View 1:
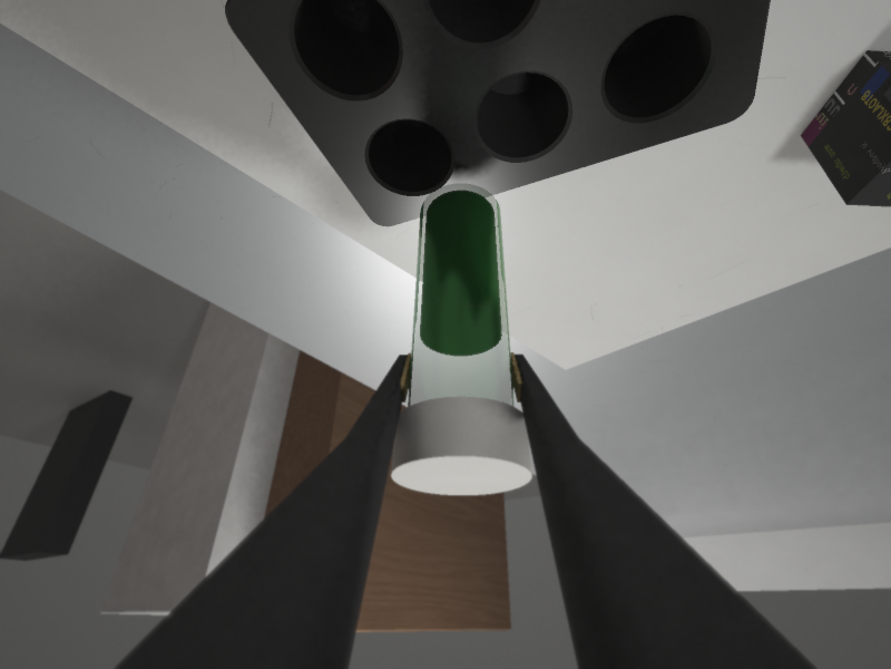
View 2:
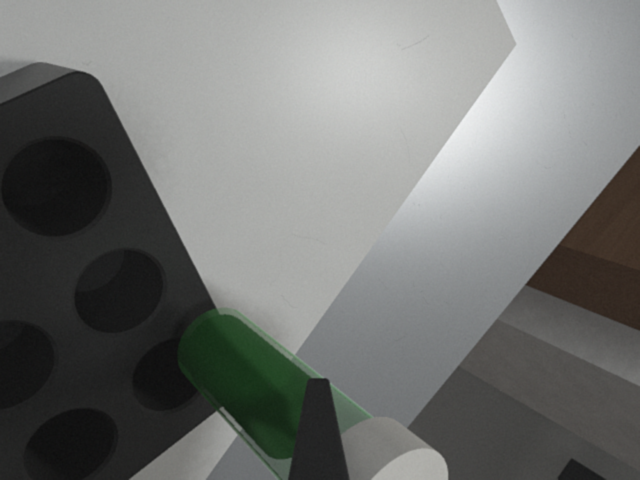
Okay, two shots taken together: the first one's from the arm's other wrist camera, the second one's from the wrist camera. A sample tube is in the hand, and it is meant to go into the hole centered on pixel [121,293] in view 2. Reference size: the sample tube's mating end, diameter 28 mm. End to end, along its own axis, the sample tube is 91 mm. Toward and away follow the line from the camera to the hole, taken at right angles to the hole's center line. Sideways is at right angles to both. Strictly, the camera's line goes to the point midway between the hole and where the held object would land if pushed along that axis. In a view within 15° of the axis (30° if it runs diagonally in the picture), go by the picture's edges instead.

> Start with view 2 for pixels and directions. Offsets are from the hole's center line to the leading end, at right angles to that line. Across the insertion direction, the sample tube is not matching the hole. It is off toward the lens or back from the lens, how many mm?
Back from the lens, 30.2 mm.
